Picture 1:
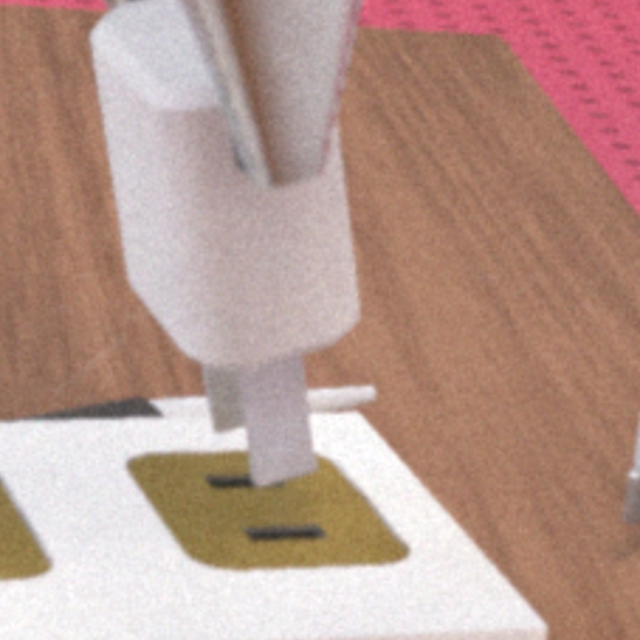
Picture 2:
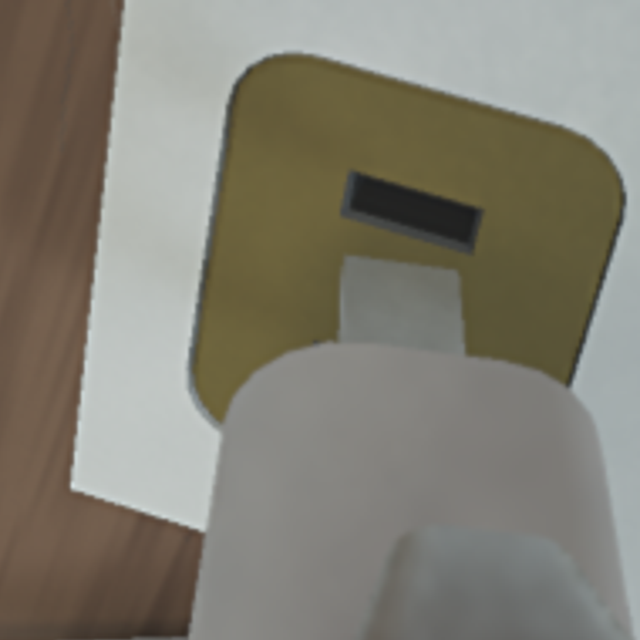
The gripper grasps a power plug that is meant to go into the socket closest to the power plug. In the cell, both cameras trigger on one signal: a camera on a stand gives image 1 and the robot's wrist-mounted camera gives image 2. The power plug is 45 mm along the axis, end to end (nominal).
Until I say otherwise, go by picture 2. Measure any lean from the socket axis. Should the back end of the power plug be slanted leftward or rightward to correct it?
It should be slanted leftward.

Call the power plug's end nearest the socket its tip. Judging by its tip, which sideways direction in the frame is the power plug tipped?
Left

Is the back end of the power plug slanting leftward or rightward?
It slants rightward.

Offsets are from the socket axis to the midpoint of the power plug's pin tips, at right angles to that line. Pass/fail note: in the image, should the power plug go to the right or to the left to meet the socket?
To the left
